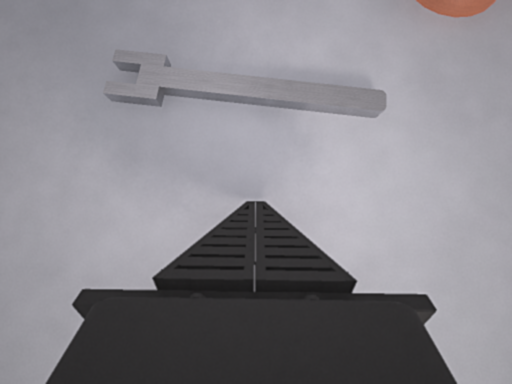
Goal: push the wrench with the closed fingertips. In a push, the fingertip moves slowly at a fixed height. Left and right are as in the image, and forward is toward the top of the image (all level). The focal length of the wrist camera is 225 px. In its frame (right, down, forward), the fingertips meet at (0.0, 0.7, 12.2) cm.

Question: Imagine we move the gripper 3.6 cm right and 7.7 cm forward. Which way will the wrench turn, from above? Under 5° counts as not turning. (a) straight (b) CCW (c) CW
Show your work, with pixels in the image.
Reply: The push goes from (255, 204) to (315, 79).
In the image, it goes mostly up.
The center of mass is at (233, 88).
The push's line passes right of the center of mass.
Pushing up, right of the center of mass, turns it counterclockwise.
Answer: b
